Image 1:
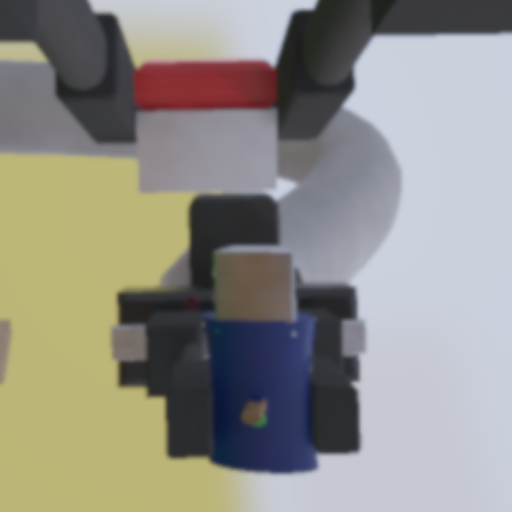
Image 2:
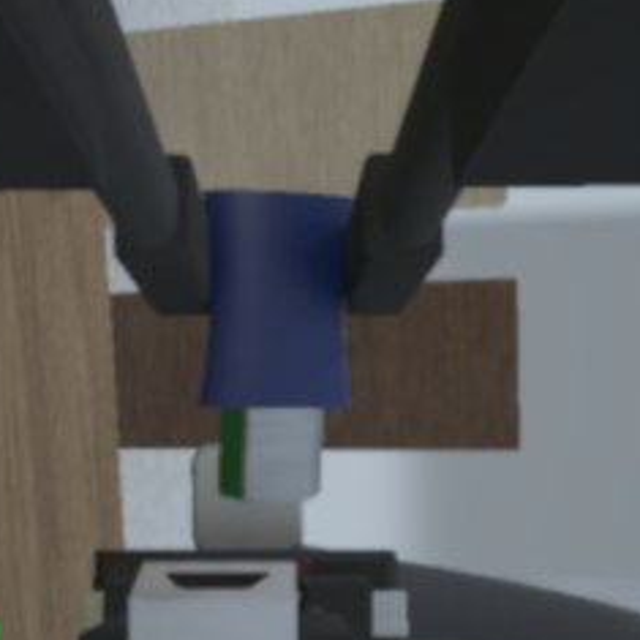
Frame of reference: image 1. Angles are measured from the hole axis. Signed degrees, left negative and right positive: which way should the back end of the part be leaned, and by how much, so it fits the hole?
-2°
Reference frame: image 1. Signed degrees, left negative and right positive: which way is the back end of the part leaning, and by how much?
+2°
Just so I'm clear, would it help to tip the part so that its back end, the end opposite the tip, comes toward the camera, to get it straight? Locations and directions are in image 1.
No
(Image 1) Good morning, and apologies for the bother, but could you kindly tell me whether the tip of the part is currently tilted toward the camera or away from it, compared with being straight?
Away
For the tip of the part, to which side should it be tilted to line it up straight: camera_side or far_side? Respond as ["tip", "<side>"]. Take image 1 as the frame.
["tip", "camera_side"]
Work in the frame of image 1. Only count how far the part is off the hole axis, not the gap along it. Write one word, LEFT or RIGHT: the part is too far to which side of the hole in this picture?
RIGHT
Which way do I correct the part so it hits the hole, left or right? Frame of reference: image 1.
left
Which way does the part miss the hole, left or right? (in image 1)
right
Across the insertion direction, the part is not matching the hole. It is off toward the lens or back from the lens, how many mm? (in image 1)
Back from the lens, 3.7 mm.
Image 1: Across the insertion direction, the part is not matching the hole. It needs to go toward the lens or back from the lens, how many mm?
Toward the lens, 3.7 mm.
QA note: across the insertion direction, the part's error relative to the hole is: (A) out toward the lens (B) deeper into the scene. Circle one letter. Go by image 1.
B
